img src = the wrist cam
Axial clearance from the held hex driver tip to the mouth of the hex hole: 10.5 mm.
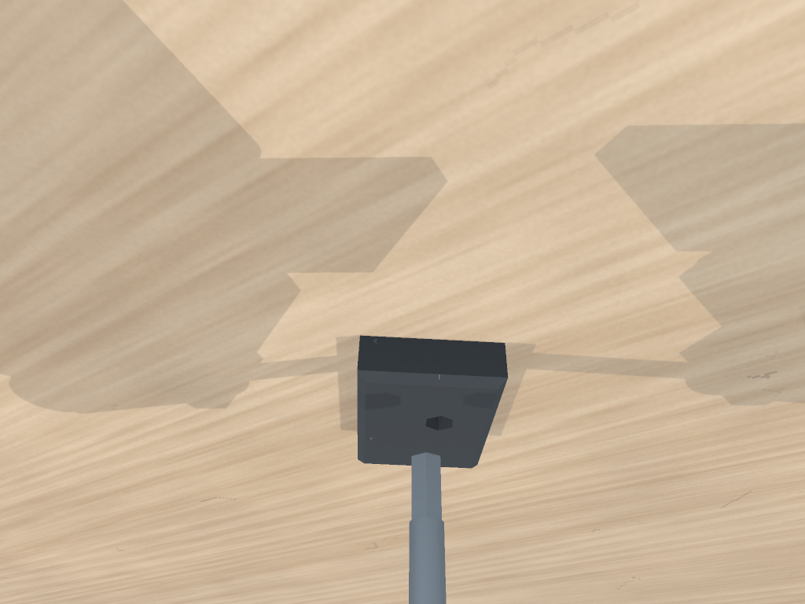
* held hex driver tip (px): x=426, y=457
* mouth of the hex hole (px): x=439, y=423
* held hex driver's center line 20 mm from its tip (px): x=427, y=597
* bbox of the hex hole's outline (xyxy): [425, 416, 454, 430]
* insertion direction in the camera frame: [0.03, -0.79, 0.61]
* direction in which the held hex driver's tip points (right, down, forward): [0.01, -0.80, 0.60]
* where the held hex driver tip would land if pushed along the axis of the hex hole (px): x=426, y=397
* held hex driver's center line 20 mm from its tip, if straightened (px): x=425, y=596
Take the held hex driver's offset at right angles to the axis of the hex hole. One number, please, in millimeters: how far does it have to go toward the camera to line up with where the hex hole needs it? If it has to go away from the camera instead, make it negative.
-9 mm
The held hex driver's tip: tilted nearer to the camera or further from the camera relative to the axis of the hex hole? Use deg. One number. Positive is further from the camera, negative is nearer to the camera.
-1
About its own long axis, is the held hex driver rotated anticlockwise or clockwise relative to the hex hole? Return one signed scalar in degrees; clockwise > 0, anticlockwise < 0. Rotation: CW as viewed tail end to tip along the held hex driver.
-5
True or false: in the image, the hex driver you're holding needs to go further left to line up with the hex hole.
False
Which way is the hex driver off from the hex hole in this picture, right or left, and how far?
Left, 2 mm
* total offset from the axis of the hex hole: 9 mm
